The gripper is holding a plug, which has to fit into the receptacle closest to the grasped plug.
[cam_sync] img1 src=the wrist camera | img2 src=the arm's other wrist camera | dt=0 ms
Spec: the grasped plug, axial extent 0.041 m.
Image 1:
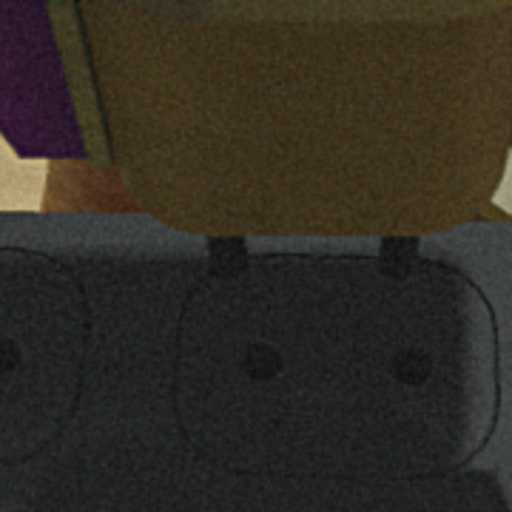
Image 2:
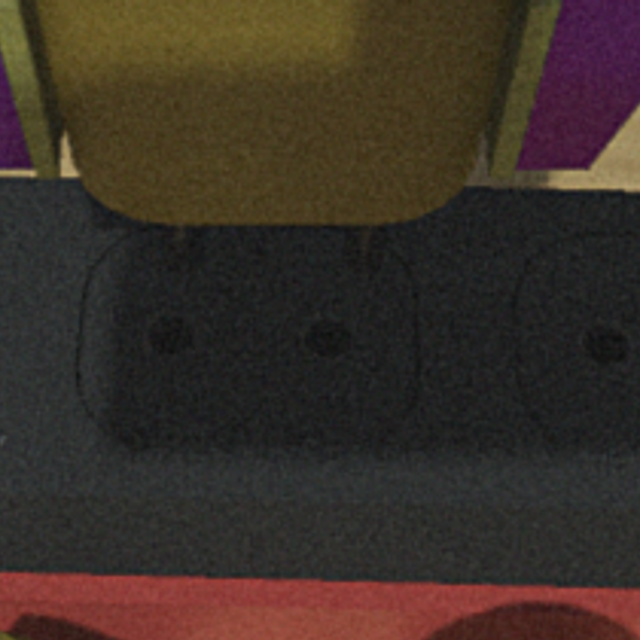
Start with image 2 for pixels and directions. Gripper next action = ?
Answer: Move the plug 3 mm to the left and 2 mm away from the viewer. Then push it straight in.
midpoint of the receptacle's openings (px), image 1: [336, 362]
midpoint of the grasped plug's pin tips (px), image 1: [312, 266]
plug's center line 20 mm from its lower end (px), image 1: [312, 115]
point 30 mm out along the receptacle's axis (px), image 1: [344, 173]
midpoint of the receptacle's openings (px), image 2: [249, 334]
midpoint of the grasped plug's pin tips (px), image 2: [274, 261]
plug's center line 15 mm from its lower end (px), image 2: [274, 143]
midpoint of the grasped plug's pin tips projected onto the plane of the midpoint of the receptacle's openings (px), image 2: [274, 349]
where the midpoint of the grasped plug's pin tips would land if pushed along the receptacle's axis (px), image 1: [312, 347]
